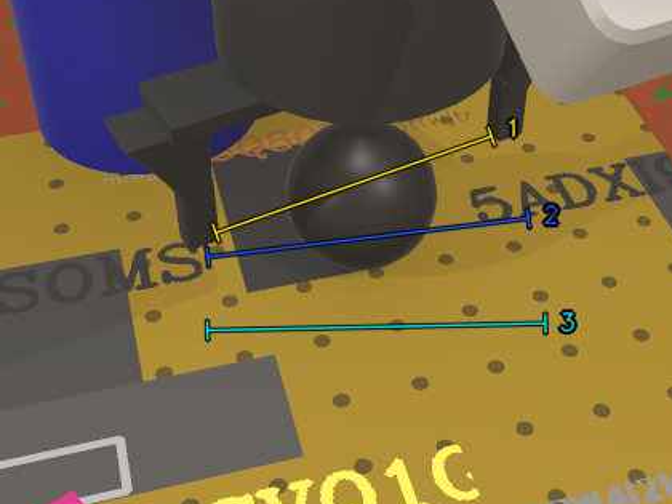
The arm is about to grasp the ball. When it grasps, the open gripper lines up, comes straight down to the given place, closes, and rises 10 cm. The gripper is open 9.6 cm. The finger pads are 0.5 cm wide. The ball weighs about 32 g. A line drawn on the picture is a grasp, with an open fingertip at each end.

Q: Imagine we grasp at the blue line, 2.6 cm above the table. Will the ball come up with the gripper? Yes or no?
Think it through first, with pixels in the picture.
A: Open fingertips: [207, 257] and [528, 218]
Way in: clear.
The fingers overlap it by 1.0 cm from their tips.
They only catch its edge, so the first finger pushes it aside.
Answer: No
